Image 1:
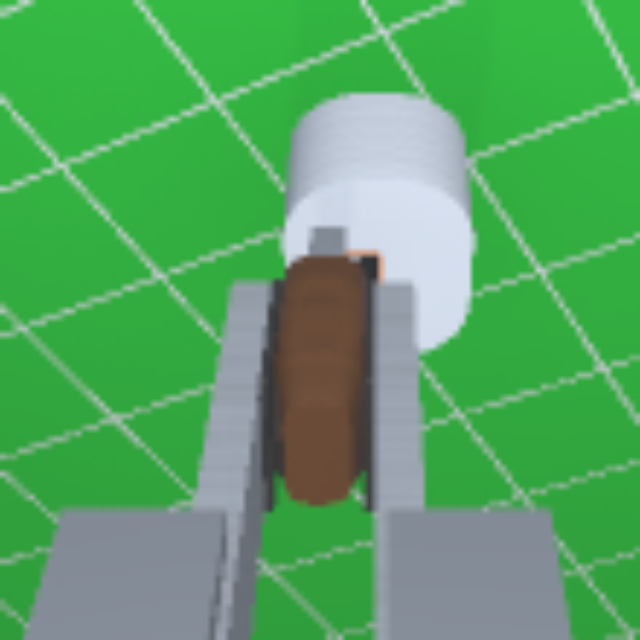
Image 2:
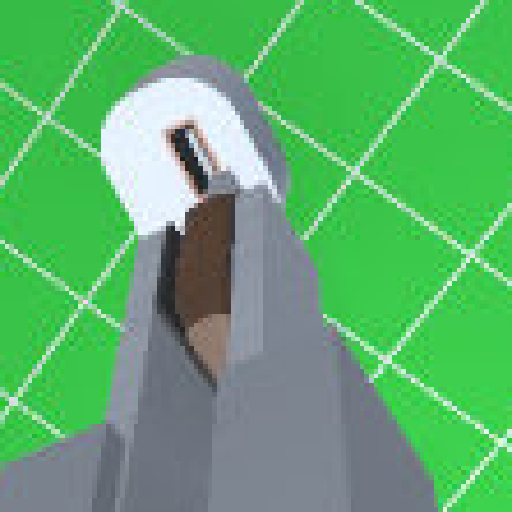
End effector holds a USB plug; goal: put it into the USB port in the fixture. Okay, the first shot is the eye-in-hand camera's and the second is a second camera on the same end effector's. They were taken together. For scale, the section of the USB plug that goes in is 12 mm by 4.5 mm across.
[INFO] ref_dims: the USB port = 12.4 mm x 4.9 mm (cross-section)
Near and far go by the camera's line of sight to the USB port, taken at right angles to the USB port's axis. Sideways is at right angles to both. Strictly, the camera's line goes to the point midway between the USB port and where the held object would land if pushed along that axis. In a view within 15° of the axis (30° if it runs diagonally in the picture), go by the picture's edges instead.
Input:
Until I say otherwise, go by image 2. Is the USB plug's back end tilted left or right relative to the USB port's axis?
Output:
Right

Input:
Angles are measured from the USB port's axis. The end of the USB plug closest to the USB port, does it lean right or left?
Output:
It leans left.

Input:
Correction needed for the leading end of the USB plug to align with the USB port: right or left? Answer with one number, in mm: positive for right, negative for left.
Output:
-9

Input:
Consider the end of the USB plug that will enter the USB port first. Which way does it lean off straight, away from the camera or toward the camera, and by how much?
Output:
Toward the camera, 8.9°

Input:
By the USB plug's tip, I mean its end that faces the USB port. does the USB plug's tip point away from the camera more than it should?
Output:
no

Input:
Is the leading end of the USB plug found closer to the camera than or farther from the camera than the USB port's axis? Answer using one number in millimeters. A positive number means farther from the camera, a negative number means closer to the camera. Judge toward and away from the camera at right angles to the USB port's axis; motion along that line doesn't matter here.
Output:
2

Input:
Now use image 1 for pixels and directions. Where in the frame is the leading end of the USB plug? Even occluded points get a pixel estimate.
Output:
(328, 263)

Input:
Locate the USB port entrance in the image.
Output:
(359, 285)

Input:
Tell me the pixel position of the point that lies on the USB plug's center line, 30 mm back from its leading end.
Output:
(320, 410)

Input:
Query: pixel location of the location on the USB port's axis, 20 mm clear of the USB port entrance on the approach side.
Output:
(357, 405)

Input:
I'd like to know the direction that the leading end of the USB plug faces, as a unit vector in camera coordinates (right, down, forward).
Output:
[0.00, -0.36, 0.93]

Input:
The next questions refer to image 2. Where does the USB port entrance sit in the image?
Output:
(195, 159)

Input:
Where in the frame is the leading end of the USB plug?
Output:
(235, 199)

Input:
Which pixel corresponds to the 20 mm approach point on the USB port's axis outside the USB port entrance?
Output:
(171, 200)

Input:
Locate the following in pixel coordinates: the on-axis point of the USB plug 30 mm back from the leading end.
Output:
(229, 317)

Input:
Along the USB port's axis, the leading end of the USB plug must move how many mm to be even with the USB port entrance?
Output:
4 mm

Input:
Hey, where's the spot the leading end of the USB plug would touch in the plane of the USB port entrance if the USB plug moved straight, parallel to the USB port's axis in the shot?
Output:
(238, 192)

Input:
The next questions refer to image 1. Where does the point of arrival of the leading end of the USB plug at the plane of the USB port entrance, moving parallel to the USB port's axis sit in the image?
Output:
(329, 243)

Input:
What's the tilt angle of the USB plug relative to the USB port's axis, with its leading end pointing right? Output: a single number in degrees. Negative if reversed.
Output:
0.4
